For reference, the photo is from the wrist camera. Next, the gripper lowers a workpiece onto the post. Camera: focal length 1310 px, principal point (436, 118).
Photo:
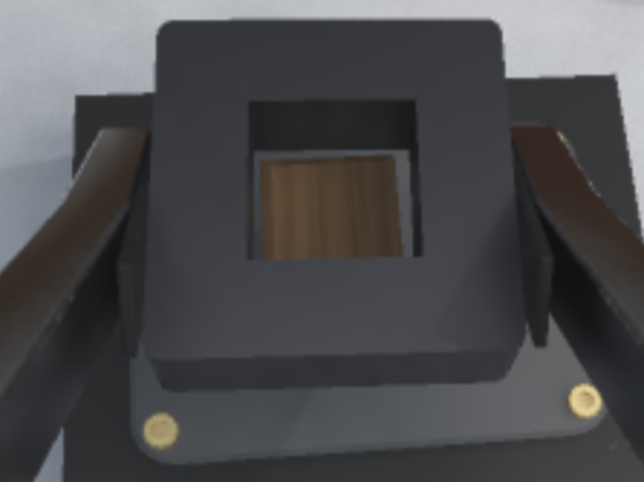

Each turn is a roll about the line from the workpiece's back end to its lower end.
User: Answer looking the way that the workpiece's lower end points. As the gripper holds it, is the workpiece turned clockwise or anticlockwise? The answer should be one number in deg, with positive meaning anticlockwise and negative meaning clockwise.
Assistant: 0
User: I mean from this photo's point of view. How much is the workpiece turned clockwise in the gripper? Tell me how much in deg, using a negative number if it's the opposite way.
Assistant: 0
